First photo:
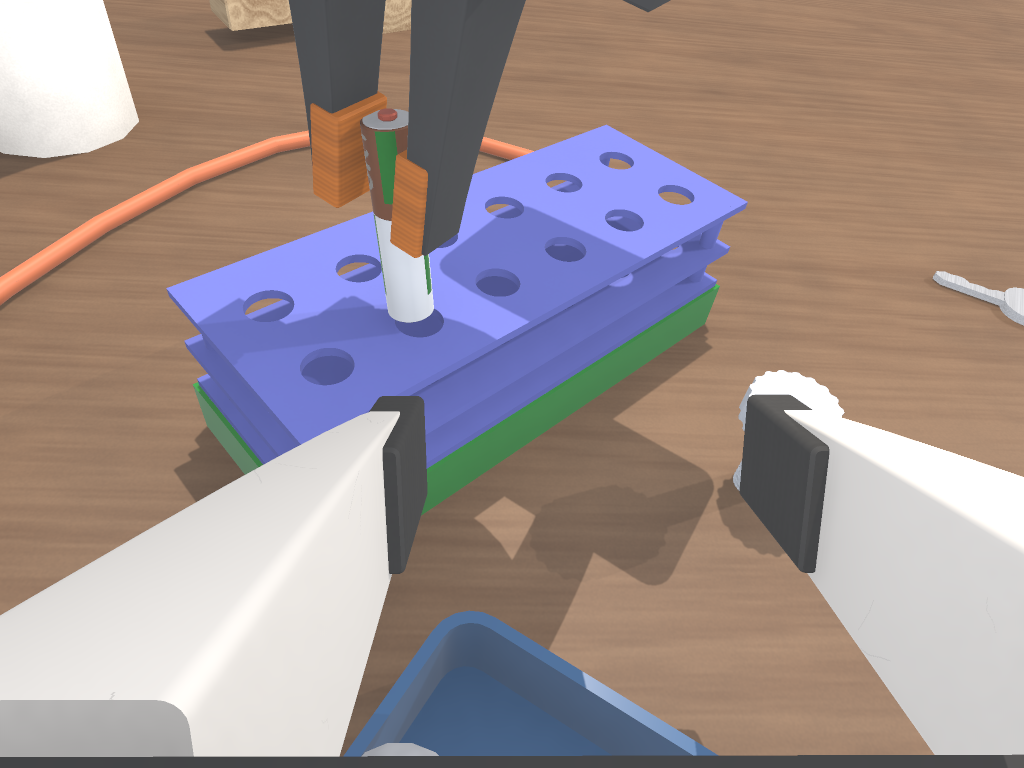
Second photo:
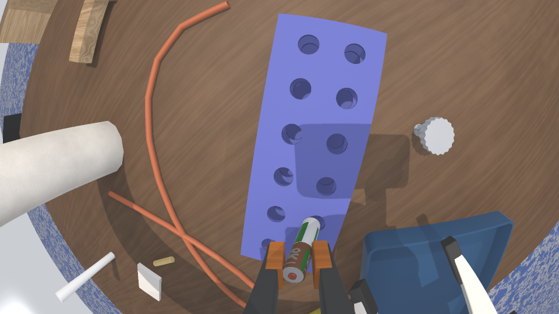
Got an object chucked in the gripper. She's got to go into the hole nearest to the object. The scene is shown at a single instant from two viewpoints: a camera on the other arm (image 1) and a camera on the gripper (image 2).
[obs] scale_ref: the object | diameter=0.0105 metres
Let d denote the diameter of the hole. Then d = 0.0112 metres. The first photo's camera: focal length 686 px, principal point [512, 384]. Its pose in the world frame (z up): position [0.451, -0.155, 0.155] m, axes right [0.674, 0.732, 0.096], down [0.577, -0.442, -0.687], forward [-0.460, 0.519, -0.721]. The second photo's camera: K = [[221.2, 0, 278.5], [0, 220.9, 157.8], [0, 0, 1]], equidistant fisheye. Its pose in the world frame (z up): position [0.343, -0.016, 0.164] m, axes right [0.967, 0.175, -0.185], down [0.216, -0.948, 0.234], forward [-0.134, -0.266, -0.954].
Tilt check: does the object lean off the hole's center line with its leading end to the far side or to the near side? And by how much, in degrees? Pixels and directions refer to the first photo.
5° to the near side

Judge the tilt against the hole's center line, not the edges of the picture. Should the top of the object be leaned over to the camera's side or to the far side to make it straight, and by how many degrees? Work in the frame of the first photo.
To the camera's side, 5 degrees.

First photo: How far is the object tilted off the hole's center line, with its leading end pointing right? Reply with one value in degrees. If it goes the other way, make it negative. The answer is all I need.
5

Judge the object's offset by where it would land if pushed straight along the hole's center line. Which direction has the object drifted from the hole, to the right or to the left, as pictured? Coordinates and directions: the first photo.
It has drifted to the left.

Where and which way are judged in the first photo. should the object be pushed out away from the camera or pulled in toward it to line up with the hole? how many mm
pulled in toward the camera, 1.8 mm

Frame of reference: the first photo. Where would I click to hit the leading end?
[411, 309]

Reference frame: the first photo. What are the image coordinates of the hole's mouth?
[419, 320]

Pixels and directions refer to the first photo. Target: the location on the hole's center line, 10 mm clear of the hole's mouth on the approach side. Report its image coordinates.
[419, 286]

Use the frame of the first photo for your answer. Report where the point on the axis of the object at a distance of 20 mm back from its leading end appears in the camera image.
[401, 232]

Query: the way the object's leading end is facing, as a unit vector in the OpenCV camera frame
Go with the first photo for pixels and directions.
[0.00, 0.74, 0.67]

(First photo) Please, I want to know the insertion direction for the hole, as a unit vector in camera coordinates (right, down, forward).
[-0.10, 0.69, 0.72]

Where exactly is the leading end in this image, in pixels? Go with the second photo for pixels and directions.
[311, 224]

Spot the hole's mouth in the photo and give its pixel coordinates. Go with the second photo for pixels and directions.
[315, 223]

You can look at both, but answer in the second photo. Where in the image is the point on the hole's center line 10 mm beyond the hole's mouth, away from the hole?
[315, 232]

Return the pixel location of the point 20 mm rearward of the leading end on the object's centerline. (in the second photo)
[304, 244]

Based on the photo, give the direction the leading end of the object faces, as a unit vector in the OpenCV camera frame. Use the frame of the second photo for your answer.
[0.30, -0.23, 0.93]

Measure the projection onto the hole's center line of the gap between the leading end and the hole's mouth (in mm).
1.8

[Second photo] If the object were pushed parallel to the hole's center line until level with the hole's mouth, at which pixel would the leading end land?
[311, 223]

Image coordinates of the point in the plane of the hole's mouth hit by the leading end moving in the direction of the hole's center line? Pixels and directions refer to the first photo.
[411, 315]
